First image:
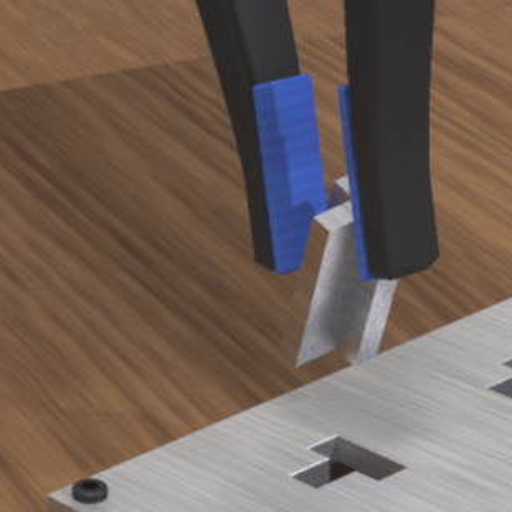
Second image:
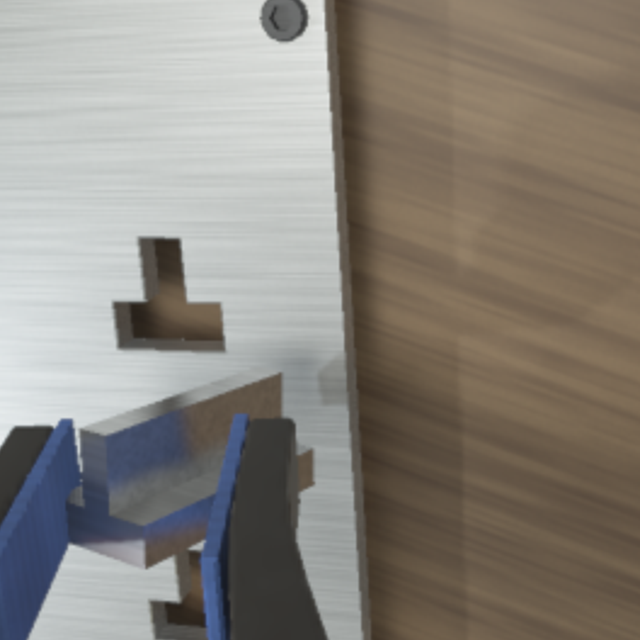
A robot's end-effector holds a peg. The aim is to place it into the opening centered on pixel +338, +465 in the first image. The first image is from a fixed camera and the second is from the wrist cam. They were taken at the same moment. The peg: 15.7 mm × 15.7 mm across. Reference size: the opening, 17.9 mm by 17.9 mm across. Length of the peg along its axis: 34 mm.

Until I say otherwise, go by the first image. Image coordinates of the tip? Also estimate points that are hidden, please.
(318, 345)

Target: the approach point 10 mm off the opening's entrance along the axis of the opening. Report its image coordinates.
(338, 416)

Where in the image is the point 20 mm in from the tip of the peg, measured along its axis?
(338, 266)

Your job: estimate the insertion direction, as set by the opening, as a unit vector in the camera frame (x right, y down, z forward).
[0.03, 0.89, 0.45]

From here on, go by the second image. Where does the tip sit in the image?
(270, 422)

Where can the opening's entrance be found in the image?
(164, 295)

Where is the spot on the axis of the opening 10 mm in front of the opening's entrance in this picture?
(137, 314)

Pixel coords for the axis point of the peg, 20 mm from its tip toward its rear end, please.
(173, 461)

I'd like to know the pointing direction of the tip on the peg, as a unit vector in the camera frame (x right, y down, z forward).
[0.58, -0.21, 0.79]

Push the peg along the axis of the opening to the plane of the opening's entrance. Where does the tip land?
(296, 391)

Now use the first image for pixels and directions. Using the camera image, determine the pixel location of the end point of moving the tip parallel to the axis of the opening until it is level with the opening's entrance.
(317, 406)

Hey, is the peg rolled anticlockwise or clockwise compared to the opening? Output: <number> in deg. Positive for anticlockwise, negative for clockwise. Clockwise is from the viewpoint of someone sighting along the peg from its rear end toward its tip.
-1

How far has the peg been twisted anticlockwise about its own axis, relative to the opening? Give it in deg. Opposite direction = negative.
-1

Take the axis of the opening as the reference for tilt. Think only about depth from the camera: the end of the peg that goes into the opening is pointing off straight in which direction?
Away from the camera

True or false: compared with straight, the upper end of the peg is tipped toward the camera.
True

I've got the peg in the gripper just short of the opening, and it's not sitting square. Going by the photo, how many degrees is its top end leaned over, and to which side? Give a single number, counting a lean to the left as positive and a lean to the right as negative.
-10°

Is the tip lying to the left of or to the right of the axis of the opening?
Left

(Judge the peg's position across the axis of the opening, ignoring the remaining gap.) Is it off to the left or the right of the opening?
left

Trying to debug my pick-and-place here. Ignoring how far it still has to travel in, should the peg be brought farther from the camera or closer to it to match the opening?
Closer

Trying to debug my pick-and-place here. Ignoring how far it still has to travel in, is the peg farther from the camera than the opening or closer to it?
Farther

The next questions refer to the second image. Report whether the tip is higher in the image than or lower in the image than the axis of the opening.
Lower

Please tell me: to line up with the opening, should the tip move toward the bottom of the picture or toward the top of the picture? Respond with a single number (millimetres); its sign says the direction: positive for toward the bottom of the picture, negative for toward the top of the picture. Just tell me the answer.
-13.6
